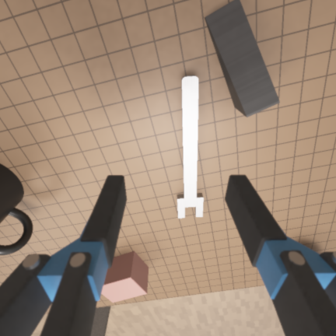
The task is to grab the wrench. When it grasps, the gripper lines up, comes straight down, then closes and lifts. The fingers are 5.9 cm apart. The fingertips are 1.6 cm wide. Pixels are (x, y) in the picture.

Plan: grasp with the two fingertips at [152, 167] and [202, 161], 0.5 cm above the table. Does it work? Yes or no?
Yes
